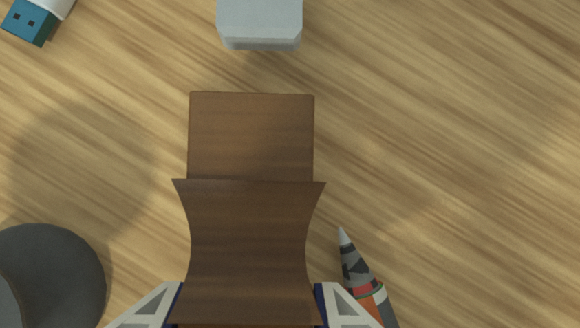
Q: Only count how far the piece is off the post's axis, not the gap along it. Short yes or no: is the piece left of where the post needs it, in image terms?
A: Yes
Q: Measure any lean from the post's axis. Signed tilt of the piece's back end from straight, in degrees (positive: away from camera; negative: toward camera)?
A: +2°
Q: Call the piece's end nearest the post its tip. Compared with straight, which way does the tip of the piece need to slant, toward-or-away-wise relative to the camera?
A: Away from the camera
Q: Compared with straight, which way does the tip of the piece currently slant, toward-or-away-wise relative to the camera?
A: Toward the camera
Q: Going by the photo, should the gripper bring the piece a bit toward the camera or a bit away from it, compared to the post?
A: A bit away from the camera, 6.5 mm.
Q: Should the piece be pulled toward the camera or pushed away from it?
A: pushed
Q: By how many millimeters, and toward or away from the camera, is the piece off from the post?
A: 6.5 mm toward the camera.
